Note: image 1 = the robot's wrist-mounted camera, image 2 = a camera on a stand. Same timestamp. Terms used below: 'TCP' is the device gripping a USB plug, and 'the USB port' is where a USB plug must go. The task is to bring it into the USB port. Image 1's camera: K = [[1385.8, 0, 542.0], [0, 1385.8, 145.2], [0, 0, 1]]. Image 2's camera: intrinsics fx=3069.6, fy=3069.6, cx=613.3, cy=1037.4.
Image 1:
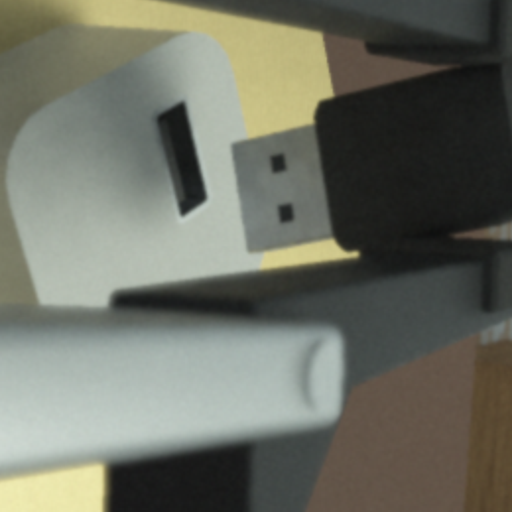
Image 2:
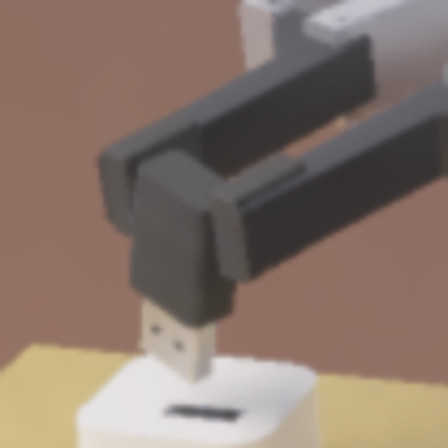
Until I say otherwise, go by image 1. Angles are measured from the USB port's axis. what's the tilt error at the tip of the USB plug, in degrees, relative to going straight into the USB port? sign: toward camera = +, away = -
+3°
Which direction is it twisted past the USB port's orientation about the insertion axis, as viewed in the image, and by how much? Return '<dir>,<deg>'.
clockwise,26
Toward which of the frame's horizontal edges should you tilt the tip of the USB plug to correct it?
Toward the top edge
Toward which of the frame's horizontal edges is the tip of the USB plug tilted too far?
Toward the bottom edge
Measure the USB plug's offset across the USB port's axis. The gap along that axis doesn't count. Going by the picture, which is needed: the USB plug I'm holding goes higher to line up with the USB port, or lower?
higher
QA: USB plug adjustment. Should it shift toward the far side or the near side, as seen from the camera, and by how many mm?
Near side, 2 mm
